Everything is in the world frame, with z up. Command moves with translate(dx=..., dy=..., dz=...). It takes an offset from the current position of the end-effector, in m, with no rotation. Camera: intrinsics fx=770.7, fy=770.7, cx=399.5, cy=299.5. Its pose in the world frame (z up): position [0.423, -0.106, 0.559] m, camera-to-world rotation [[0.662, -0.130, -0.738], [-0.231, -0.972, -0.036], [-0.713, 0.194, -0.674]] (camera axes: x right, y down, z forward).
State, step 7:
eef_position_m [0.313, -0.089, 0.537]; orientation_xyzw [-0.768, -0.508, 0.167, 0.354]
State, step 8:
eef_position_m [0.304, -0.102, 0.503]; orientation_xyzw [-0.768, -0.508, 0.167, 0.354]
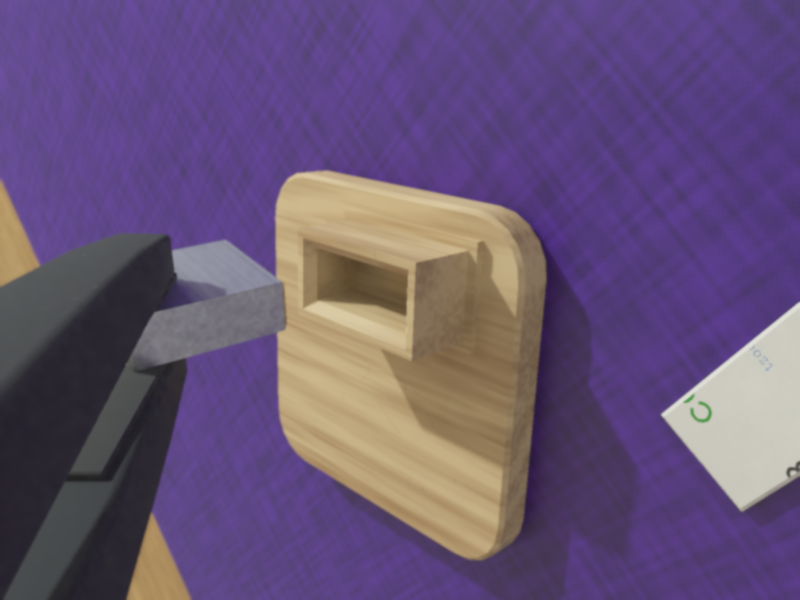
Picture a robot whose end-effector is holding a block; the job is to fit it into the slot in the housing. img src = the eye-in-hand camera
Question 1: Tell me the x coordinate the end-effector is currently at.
0.304
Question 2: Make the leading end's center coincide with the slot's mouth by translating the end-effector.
translate(dx=-0.001, dy=-0.005, dz=-0.020)
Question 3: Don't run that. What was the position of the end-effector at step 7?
[0.313, -0.089, 0.537]
